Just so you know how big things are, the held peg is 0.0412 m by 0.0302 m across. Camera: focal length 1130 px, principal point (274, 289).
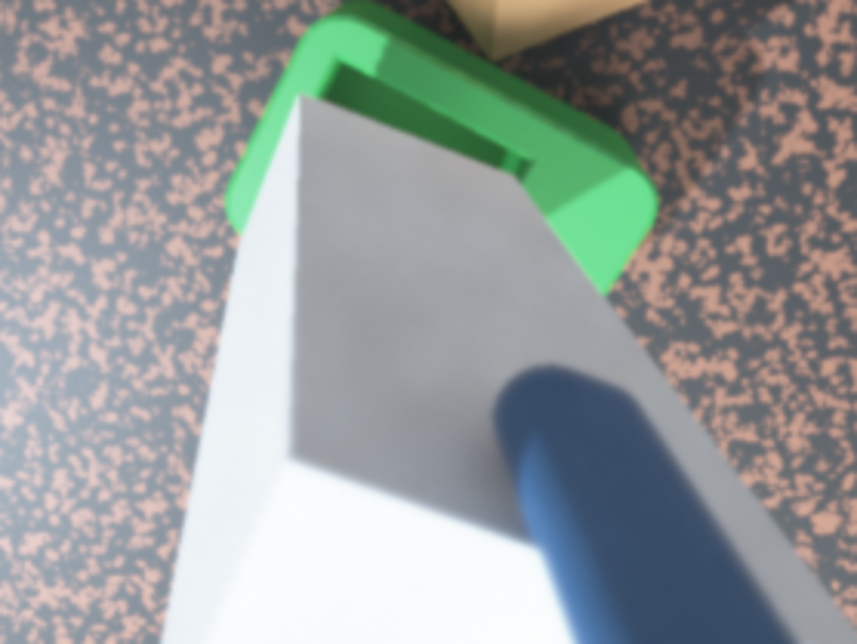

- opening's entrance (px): (394, 179)
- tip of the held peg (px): (374, 211)
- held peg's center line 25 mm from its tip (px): (383, 251)
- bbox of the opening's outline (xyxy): [266, 58, 530, 294]
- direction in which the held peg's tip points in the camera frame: [0.03, -0.33, 0.95]

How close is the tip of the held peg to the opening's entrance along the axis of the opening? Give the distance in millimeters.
Hard to tell from nearly end-on: probably 4 to 28 mm. A look from the side would help.
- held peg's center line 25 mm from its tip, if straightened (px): (362, 250)
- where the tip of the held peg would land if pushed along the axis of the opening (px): (383, 180)

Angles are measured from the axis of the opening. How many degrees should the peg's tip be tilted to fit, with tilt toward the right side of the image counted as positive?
8°

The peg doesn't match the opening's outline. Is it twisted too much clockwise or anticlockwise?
anticlockwise

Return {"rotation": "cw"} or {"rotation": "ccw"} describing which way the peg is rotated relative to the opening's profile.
{"rotation": "ccw"}

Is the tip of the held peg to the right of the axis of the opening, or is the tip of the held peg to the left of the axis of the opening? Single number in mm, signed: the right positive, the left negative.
-2.2

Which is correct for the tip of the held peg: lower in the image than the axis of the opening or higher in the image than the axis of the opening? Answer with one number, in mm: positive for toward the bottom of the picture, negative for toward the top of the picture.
+0.4
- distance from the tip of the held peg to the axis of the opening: 2.2 mm
